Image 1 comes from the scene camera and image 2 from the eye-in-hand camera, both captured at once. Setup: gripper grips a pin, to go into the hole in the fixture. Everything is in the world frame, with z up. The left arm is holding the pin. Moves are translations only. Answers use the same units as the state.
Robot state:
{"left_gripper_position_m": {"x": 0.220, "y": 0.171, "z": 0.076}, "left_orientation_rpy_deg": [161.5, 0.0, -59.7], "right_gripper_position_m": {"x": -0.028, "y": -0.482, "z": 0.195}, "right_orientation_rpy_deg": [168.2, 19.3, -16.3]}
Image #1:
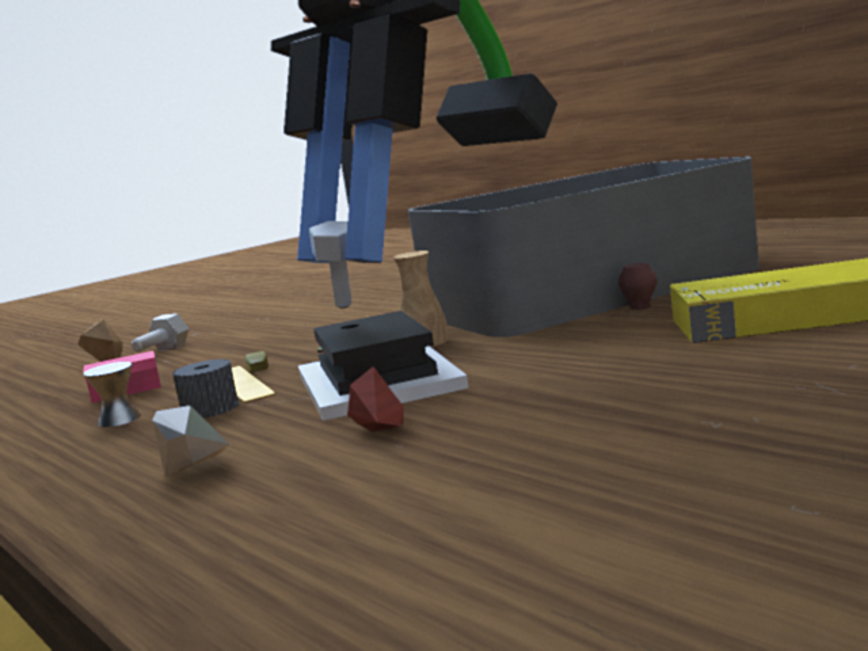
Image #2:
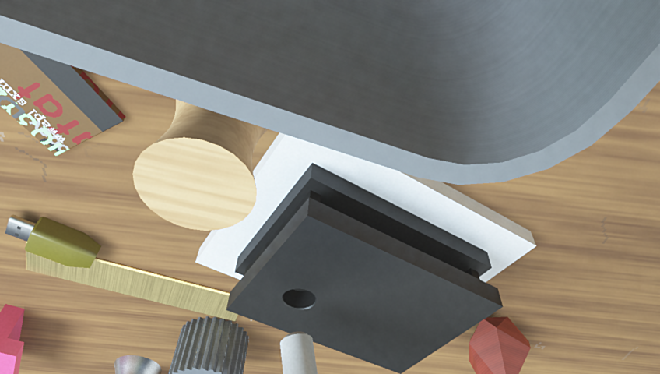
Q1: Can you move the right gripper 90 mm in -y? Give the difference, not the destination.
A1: {"x": 0.000, "y": -0.090, "z": 0.000}

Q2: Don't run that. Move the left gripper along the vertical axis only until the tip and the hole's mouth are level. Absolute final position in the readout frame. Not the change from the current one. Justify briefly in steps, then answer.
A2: Now at {"x": 0.220, "y": 0.171, "z": 0.076}
Move by {"x": 0.000, "y": 0.000, "z": -0.010}
x: 0.220 + 0.000 = 0.220
y: 0.171 + 0.000 = 0.171
z: 0.076 - 0.010 = 0.066
=> {"x": 0.220, "y": 0.171, "z": 0.066}
